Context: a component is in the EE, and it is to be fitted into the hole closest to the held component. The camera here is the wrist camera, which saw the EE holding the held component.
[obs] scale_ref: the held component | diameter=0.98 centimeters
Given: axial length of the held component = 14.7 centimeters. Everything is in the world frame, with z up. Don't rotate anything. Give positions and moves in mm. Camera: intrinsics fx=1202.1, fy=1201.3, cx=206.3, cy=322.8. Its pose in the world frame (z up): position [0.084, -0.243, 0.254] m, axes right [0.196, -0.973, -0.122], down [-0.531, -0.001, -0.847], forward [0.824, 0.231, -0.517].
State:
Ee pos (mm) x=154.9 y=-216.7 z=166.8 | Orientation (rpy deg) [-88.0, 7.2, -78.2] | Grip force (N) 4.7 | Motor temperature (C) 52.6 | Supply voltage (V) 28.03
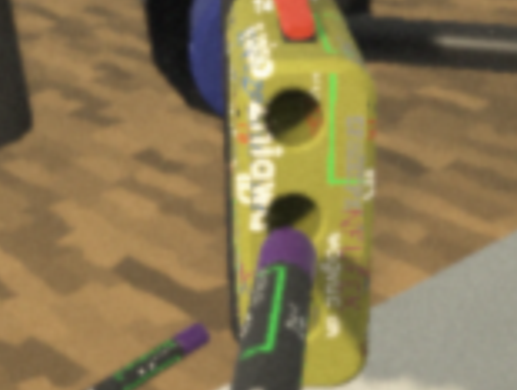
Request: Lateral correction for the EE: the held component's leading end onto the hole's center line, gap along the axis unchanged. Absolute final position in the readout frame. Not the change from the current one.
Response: x=155.2 y=-218.7 z=165.2
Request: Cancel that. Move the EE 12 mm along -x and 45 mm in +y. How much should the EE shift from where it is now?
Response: x=-12.0 y=45.0 z=0.0
